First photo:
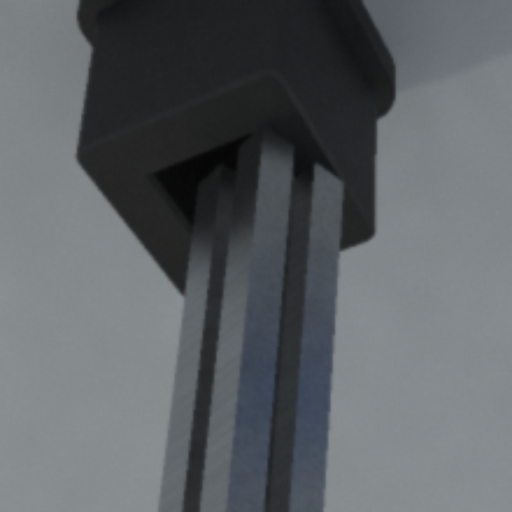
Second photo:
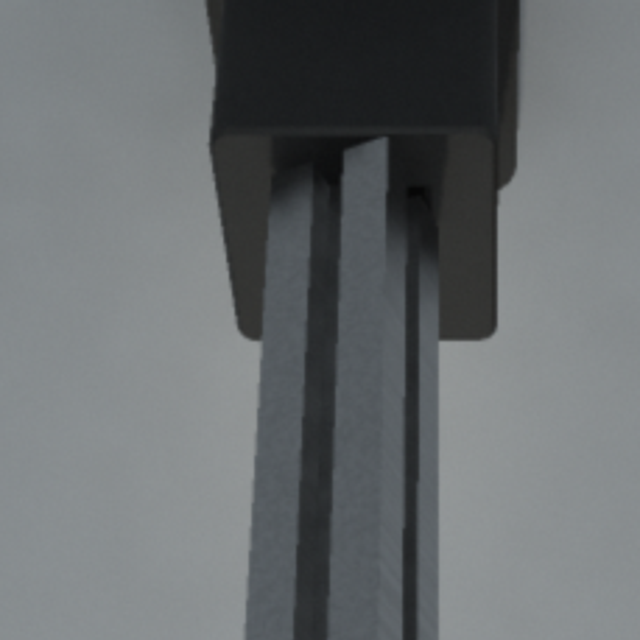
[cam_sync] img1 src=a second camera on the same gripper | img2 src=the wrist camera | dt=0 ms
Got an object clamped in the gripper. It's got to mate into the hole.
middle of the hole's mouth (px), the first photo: (229, 198)
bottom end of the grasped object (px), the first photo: (271, 183)
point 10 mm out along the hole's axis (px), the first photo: (223, 271)
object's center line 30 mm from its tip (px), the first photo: (248, 426)
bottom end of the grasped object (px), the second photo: (356, 201)
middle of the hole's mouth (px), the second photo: (360, 244)
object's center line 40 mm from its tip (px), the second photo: (344, 615)
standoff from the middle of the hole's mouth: 0.4 mm
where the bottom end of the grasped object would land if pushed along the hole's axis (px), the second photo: (356, 198)
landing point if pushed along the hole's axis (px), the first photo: (271, 181)
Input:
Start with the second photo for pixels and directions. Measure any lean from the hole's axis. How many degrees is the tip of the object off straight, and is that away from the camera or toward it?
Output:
1.9°, toward the camera
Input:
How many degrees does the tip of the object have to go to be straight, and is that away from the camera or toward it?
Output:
1.9°, away from the camera
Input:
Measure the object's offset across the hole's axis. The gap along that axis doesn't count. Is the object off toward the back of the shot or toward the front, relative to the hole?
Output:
Toward the front
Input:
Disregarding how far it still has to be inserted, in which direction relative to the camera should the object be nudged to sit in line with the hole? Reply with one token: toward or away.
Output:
away
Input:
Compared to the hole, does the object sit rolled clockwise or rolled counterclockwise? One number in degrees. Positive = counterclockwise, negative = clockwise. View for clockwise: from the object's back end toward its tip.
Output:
21.8
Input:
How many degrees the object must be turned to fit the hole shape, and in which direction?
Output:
21.8° clockwise
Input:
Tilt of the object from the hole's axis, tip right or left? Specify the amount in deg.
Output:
left, 0.6°
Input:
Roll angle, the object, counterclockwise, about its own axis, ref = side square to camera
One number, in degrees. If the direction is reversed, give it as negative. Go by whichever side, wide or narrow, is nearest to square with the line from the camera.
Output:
26.6
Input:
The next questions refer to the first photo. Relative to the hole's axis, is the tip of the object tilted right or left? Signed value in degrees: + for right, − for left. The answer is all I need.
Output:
1.5
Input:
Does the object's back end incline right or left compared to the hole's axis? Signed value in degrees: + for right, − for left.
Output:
-1.5
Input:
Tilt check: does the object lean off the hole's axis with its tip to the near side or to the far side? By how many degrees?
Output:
near side, 1.4°
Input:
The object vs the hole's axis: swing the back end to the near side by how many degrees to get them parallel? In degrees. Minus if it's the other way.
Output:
1.4
